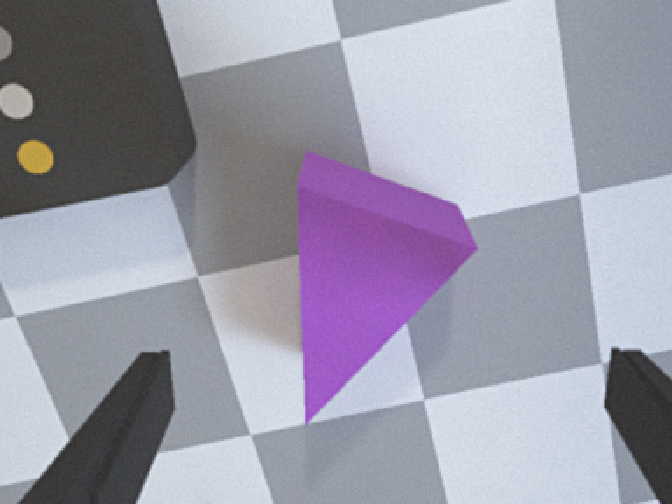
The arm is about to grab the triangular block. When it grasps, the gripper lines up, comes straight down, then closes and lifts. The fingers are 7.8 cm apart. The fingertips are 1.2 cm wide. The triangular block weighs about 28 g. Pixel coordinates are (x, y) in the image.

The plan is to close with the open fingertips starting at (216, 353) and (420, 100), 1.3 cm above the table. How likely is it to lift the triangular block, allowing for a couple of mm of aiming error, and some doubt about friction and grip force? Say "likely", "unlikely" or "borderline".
borderline
